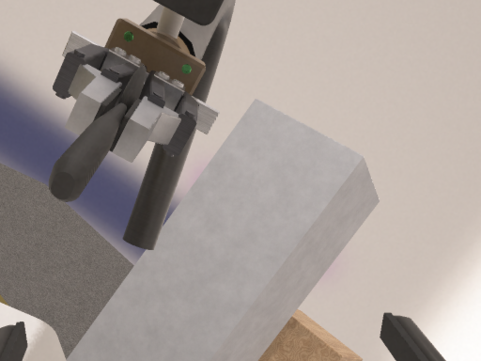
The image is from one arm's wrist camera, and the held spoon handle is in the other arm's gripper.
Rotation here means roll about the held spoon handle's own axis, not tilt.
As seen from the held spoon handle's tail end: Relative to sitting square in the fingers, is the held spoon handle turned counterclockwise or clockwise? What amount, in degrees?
Clockwise, 5°
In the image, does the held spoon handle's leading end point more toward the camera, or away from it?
Toward
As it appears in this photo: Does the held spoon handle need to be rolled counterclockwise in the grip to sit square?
No
